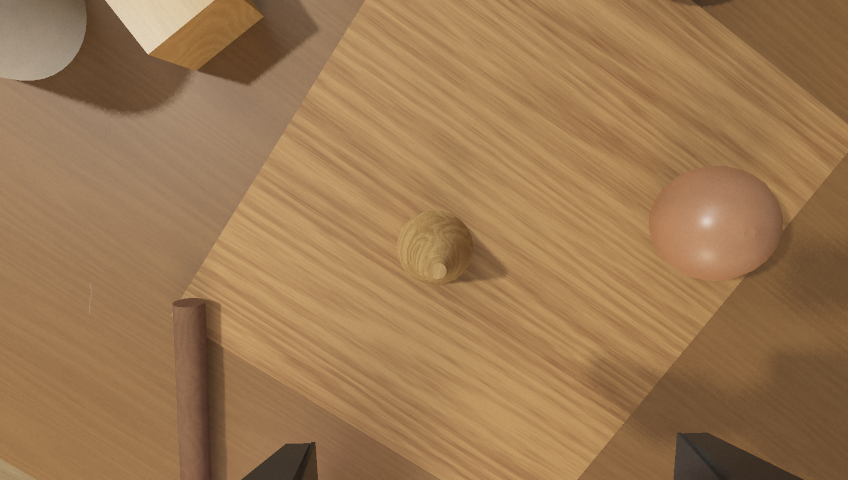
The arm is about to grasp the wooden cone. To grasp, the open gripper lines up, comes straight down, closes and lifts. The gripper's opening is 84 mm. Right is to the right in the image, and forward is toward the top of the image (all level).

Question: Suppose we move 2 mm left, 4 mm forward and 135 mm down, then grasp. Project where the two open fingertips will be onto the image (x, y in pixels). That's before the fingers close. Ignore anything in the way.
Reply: [367, 288] and [534, 284]

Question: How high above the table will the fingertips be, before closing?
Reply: 35 mm

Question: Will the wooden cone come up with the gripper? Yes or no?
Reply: No

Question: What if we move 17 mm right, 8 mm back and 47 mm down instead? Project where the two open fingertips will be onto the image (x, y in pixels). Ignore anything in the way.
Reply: [398, 398] and [650, 391]

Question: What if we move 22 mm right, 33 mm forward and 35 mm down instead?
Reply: [412, 289] and [699, 281]

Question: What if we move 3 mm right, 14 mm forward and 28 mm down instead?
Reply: [346, 359] and [639, 352]

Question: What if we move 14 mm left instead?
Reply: [258, 468] and [615, 458]

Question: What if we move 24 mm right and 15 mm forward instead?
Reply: [417, 410] and [782, 400]

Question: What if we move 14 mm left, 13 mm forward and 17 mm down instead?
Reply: [276, 384] and [595, 375]
